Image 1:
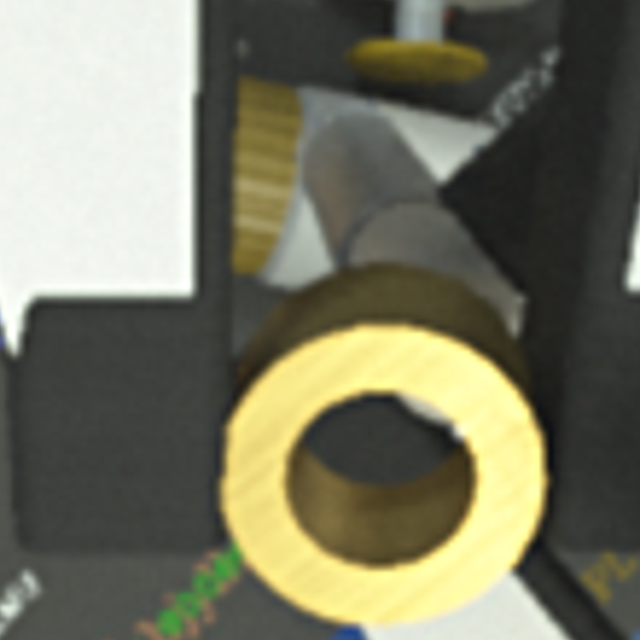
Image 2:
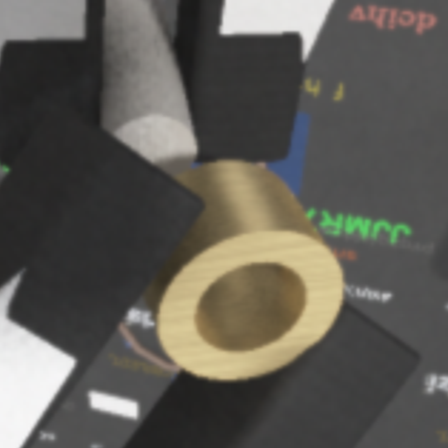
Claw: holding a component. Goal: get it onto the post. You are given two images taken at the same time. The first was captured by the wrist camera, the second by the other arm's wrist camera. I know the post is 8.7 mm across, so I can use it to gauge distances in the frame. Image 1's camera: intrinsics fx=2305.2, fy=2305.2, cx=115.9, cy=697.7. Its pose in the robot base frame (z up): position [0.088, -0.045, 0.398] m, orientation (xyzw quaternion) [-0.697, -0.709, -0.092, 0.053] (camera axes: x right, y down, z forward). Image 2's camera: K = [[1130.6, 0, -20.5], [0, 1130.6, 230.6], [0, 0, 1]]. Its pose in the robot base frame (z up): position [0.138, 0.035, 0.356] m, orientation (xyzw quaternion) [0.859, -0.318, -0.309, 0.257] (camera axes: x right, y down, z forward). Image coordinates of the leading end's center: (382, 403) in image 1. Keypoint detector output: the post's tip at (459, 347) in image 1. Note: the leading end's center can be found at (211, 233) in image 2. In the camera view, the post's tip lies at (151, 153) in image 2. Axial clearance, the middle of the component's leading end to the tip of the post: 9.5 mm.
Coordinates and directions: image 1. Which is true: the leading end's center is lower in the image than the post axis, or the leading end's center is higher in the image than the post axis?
Lower
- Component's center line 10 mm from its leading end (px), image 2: (247, 301)
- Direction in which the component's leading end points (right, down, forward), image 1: [0.11, -0.47, 0.88]
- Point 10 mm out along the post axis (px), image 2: (161, 218)
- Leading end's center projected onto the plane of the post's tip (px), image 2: (198, 171)
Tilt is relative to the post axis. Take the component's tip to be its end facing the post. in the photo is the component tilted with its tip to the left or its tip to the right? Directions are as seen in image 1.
right
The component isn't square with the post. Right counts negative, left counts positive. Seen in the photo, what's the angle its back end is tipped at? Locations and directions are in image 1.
4°
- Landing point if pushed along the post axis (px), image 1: (370, 370)
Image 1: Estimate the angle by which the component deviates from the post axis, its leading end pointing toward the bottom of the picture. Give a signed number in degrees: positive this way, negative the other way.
-9
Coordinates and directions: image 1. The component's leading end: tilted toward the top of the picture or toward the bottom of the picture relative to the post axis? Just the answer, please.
Up
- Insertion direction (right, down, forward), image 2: [0.02, -0.64, 0.77]
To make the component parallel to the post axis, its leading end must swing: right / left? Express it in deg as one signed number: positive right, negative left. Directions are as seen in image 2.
10
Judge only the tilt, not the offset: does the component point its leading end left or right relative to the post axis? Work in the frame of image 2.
Left
